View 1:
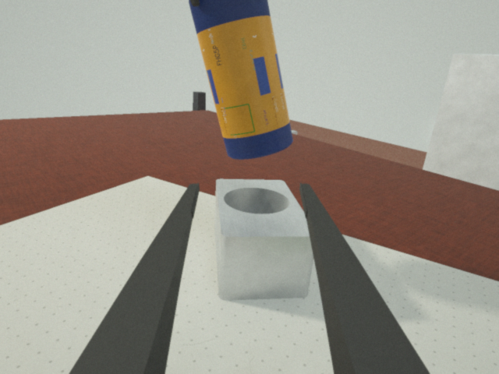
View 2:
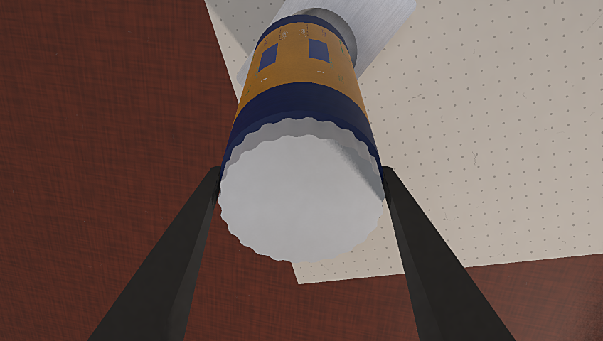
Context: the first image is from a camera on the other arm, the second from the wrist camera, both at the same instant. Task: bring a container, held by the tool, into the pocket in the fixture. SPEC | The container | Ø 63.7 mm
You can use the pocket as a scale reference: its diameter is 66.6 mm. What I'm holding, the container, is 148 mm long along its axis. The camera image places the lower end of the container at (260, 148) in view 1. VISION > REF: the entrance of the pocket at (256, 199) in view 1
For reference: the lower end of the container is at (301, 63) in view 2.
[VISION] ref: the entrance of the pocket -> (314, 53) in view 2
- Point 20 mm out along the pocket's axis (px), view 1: (258, 181)
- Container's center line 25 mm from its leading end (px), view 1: (254, 123)
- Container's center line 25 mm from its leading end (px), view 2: (301, 77)
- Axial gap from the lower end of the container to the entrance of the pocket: 52.5 mm
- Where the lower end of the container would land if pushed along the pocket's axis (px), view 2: (314, 53)
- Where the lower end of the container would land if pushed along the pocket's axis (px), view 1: (256, 199)
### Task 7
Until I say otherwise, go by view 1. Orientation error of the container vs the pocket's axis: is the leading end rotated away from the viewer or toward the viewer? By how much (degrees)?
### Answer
0°
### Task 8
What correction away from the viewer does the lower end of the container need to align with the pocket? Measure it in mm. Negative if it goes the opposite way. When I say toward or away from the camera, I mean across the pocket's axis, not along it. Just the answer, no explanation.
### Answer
-0.3
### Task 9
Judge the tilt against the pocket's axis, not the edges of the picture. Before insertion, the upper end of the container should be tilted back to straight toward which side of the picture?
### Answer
Right
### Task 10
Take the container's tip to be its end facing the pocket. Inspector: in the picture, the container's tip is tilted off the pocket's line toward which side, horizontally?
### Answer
Right
